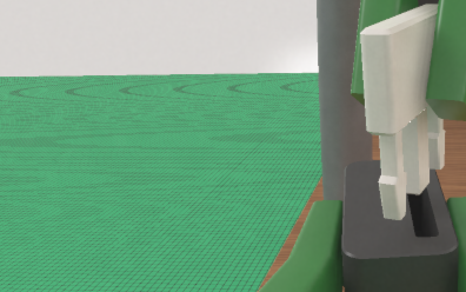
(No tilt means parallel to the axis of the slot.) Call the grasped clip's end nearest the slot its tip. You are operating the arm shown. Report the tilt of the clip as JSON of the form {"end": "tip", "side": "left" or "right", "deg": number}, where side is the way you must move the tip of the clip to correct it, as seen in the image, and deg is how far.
{"end": "tip", "side": "left", "deg": 2}
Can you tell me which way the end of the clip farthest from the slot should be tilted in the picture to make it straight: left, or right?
Right
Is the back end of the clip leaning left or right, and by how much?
Left, 2°
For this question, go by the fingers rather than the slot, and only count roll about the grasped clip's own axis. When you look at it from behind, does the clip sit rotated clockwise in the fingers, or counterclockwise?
clockwise
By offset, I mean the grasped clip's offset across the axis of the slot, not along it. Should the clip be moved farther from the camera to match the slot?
Yes
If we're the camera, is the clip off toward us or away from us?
toward us
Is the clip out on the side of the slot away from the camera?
No
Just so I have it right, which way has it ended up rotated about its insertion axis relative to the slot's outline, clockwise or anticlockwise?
Clockwise
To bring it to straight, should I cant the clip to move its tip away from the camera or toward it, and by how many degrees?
Tip away from the camera, 2°
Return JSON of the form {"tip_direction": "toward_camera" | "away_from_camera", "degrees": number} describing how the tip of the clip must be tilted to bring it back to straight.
{"tip_direction": "away_from_camera", "degrees": 2}
